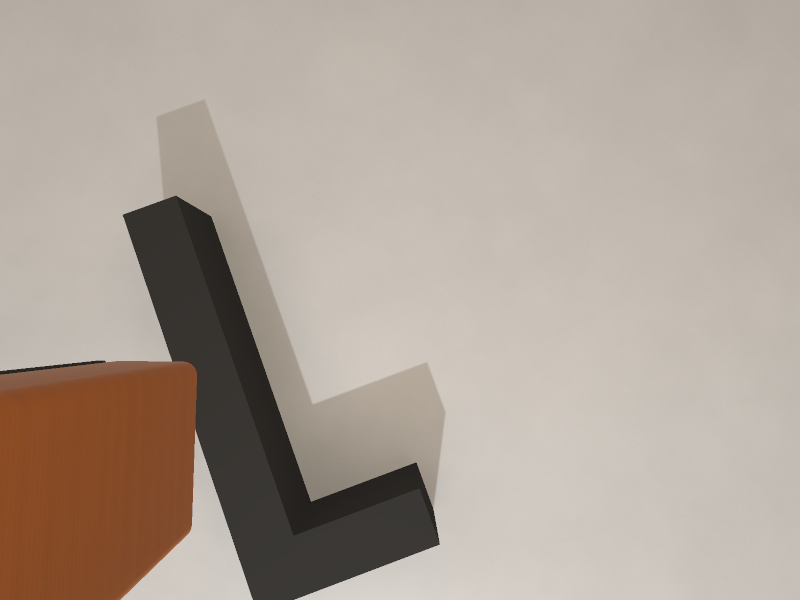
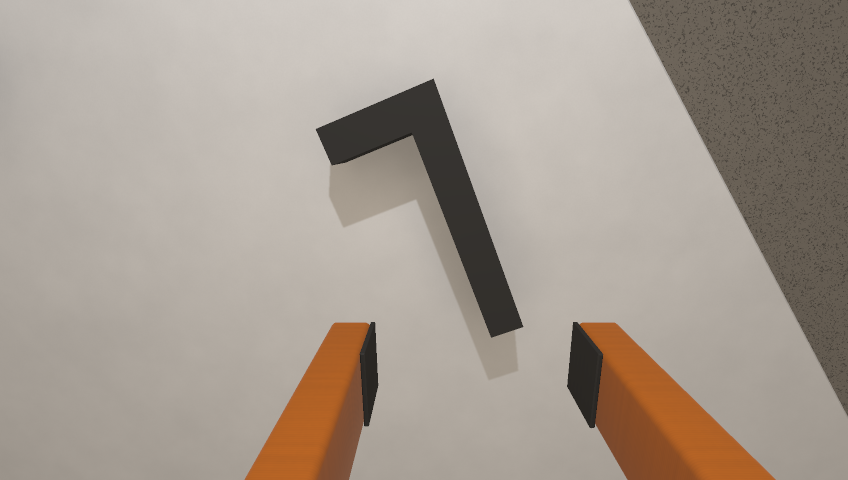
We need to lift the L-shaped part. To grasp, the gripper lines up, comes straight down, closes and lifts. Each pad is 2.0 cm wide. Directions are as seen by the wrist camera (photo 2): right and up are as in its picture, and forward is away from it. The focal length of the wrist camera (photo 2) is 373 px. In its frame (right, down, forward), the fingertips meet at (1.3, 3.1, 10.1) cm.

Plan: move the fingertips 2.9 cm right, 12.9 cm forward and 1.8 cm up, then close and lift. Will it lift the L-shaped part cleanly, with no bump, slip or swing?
Yes
